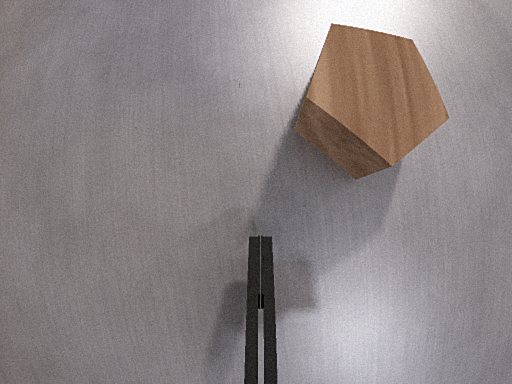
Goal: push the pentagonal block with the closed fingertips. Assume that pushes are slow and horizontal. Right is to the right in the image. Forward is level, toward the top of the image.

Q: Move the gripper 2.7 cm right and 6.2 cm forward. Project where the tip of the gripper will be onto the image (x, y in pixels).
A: (324, 87)

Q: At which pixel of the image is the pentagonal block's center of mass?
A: (367, 101)

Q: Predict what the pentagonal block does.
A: It slides, and turns clockwise by about 30° (seen from above).
